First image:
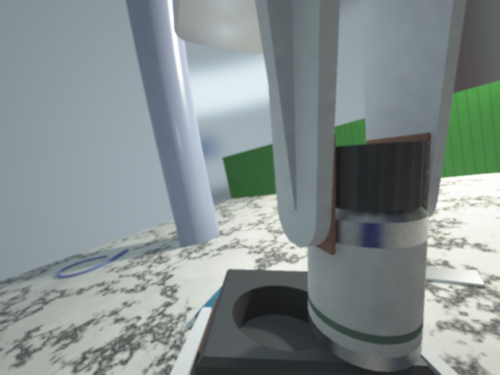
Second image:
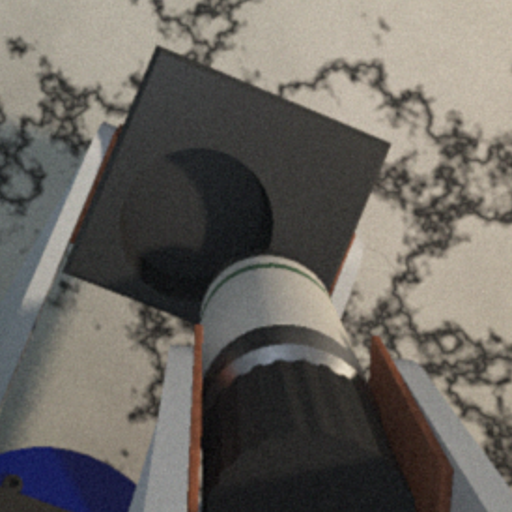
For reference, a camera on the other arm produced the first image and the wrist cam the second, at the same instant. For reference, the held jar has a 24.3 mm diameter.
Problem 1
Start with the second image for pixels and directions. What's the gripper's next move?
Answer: Swing the held jar's back end 6 degrees right, pivoting on its leading end. Move the held jar 7.5 mm left and 18.7 mm toward the camera. Then guide it straight in.
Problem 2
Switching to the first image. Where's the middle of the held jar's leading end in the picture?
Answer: (359, 331)
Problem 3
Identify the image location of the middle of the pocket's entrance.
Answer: (282, 310)
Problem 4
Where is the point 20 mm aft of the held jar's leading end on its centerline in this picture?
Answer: (360, 255)
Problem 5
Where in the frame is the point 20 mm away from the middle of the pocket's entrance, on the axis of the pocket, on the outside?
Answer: (284, 243)
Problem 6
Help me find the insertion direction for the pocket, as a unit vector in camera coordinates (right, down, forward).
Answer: [-0.02, 1.00, 0.05]
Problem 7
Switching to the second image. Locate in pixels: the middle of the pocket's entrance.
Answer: (197, 225)
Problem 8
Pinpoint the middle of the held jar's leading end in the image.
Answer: (264, 306)
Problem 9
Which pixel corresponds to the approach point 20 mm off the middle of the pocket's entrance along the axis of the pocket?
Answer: (205, 267)
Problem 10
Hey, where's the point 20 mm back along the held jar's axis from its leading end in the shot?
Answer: (278, 375)
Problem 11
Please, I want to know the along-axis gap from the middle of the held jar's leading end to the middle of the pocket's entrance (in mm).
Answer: 1.2 mm
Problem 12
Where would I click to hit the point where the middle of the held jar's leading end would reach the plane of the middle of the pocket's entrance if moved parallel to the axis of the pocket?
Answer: (263, 303)
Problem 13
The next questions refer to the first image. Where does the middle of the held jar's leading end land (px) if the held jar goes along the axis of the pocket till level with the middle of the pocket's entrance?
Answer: (359, 336)
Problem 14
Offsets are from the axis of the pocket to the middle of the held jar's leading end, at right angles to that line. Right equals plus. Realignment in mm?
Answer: -19.8 mm
